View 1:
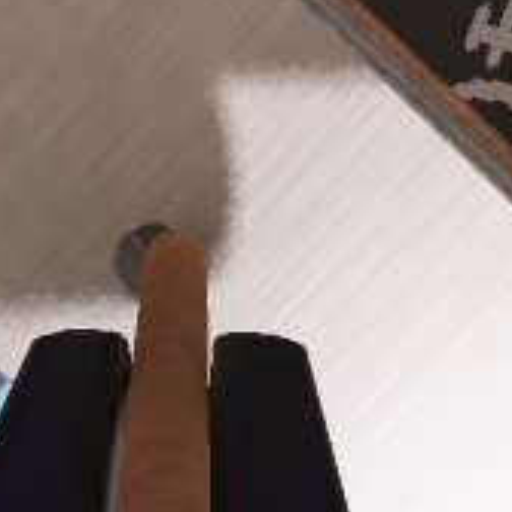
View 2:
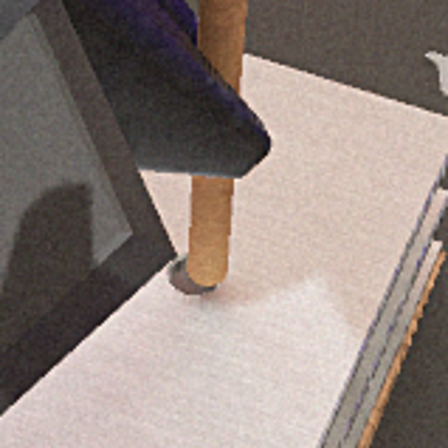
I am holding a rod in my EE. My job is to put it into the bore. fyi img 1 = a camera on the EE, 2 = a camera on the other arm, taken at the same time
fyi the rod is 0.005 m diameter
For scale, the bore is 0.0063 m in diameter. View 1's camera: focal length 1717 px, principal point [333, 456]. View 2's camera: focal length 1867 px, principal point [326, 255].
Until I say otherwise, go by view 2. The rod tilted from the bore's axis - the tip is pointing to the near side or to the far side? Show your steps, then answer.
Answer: Tip at [207, 272]
30 mm back along its center line: [216, 113]
If it were straight, that would be at [213, 104]
The difference has a component of 9.1 px to the near side
At about 6.5 px/mm, that's 9.1 / 6.5 = 1.4 mm
Its tail end leans asin(1.4 / 30) = 3° that way, so its tip points to the far side
Final answer: Far side
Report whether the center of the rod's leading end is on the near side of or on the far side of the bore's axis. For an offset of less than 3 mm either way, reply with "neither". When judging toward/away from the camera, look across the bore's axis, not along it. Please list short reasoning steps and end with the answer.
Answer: View 2: tip at [207, 272], bore at [195, 273]
View 1: tip at [175, 258], bore at [154, 263]
Let g be the gap along the axis, d the offset away from view 2's camera, and s the offset to the right in view 2
s ≈ 1.6 mm
In view 2 it looks 0.2 mm out along the axis: 0.63 g + 0.78 d = 0.2
In view 1 it looks 1.5 mm across the axis (right is positive): -1.0 d + 0.08 s = 1.5
Solving: g = 2.0 mm, d = -1.4 mm
Final answer: neither
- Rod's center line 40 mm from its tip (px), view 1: [166, 440]
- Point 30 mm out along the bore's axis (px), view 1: [119, 384]
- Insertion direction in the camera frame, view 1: [-0.02, -0.37, 0.93]
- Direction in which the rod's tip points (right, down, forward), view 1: [-0.07, -0.37, 0.93]
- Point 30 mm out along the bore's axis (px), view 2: [199, 107]
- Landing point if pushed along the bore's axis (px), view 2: [207, 282]
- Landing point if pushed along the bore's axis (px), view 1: [177, 252]
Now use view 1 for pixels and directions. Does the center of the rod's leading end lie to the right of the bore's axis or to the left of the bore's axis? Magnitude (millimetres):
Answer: Right, 1.6 mm
